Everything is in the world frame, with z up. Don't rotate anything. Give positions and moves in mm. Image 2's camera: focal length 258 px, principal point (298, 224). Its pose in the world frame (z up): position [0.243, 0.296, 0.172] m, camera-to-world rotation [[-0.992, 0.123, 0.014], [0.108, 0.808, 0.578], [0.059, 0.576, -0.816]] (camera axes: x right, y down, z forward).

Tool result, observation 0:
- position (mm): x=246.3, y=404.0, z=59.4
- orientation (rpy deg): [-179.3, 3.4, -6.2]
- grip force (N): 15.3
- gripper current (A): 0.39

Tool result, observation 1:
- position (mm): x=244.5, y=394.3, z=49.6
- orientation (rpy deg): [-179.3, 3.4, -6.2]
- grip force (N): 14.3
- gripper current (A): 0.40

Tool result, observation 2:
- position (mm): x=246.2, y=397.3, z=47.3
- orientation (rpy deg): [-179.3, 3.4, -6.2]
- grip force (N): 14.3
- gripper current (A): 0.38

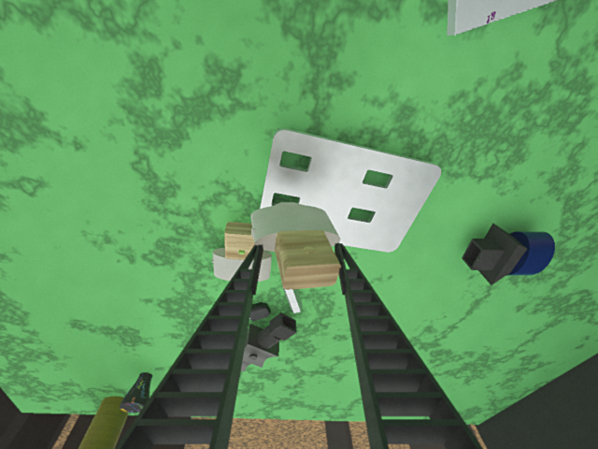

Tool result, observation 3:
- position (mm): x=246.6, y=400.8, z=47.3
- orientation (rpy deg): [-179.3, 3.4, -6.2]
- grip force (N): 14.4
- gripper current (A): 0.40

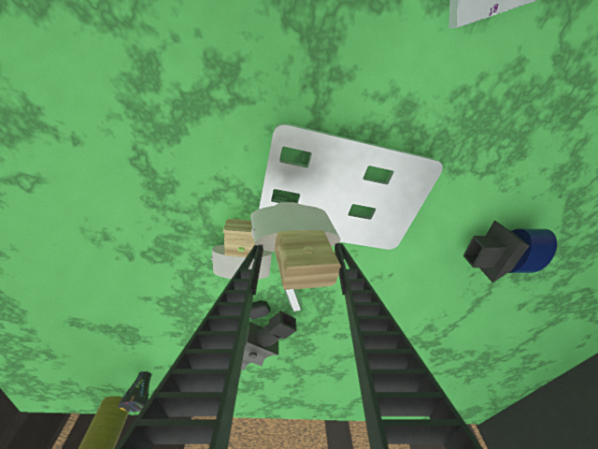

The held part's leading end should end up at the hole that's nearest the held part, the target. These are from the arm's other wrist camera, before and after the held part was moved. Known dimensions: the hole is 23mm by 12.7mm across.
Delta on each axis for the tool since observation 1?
x=2.1, y=6.5, z=-2.3
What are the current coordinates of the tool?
x=246.6, y=400.8, z=47.3
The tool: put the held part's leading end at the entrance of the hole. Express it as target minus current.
x=0.9, y=2.5, z=-16.3
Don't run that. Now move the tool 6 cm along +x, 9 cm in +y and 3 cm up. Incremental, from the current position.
x=60.0, y=90.0, z=30.0
